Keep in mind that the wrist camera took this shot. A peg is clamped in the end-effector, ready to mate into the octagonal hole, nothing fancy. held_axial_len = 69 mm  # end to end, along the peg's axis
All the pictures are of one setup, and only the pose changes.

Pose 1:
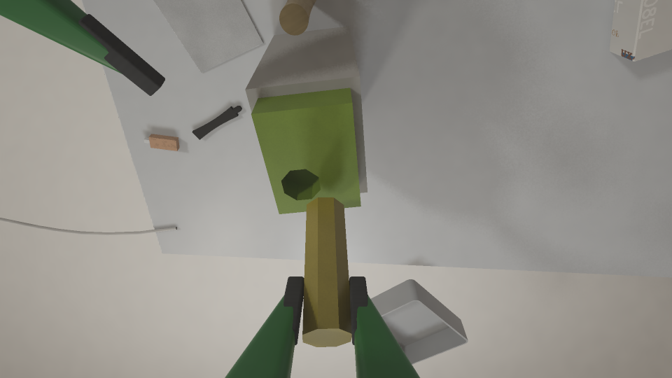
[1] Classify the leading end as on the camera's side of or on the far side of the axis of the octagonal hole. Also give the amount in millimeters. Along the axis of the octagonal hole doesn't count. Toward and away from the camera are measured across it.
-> Far side, 7 mm
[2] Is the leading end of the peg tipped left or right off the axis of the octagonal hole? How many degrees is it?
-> Left, 2°
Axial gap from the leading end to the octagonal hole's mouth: 11 mm

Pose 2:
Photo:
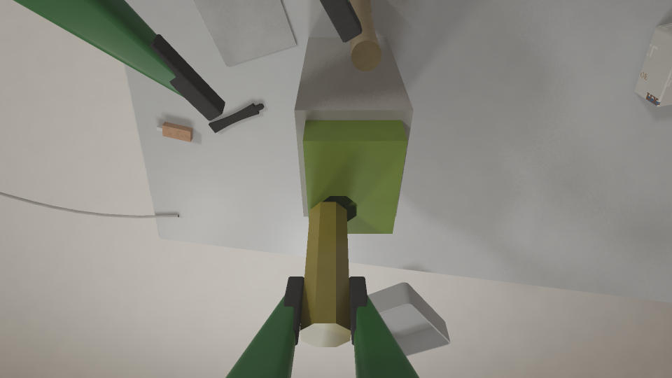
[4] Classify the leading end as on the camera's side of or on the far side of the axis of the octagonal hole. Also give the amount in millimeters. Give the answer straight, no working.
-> Far side, 3 mm
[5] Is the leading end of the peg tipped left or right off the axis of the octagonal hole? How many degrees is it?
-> 0°
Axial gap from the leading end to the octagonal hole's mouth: 1 mm

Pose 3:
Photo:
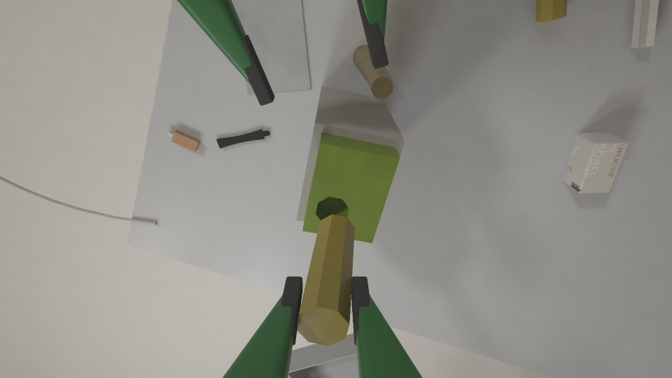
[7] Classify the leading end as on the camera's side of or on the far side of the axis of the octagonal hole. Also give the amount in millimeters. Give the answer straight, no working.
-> Camera's side, 5 mm
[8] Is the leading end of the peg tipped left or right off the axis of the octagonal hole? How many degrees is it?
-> Right, 5°
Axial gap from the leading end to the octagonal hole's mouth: 29 mm

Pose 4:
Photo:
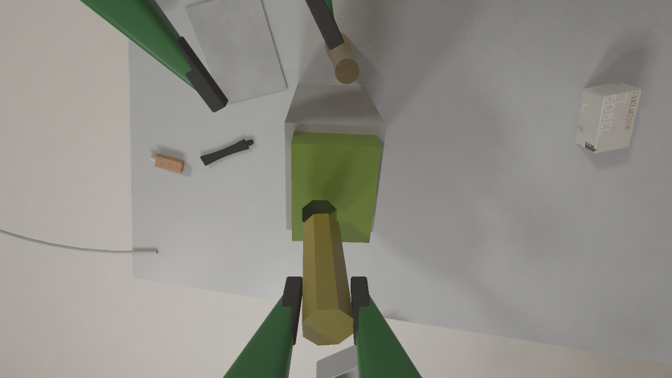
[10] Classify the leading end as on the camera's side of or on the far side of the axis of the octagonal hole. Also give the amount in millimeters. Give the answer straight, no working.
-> Far side, 2 mm
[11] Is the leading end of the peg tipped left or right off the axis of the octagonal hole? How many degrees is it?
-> Left, 3°
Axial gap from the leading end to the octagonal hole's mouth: 12 mm

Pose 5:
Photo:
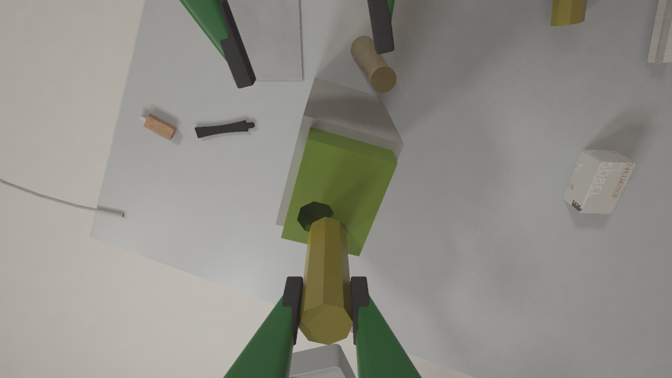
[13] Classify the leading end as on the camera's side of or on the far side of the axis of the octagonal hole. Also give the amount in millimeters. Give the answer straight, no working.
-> Far side, 8 mm
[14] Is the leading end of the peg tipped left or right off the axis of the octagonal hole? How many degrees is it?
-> Left, 1°
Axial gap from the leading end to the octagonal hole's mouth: 3 mm

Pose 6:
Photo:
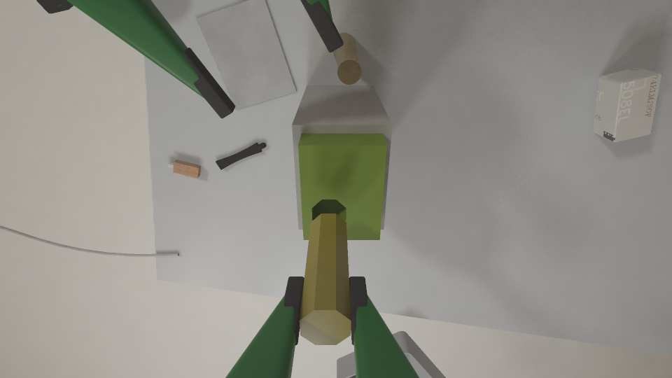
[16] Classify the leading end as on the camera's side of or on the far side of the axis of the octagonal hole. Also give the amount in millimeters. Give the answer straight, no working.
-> 0 mm
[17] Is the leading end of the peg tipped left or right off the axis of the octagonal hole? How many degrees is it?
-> 0°
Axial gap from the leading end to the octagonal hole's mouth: 15 mm

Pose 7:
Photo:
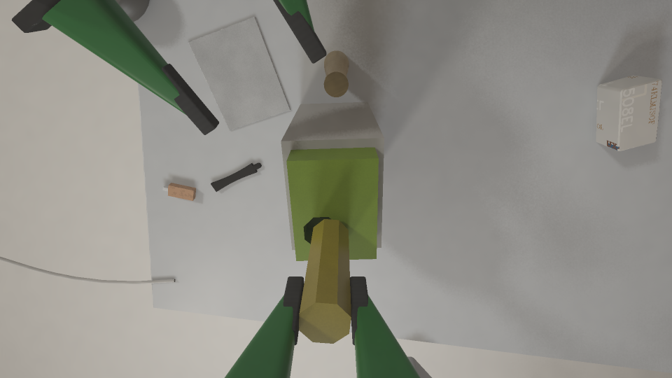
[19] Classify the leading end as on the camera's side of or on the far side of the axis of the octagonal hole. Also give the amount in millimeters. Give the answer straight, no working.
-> 0 mm
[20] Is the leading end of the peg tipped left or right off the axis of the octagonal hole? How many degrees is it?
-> Right, 1°
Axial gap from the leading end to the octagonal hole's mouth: 2 mm

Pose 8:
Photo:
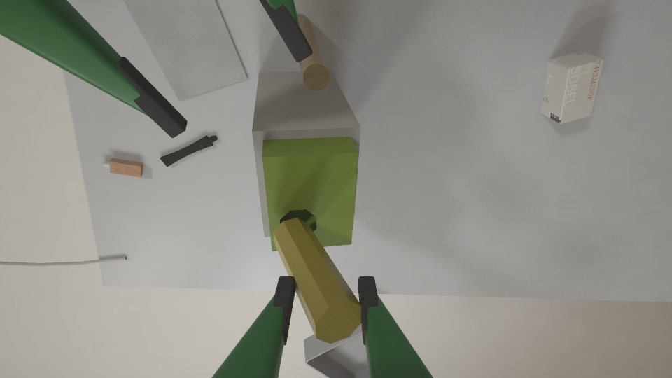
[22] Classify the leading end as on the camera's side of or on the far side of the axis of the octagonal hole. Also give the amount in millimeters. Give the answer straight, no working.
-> Far side, 2 mm
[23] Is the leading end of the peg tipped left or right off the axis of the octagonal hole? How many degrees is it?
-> Left, 14°
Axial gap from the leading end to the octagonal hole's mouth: 6 mm
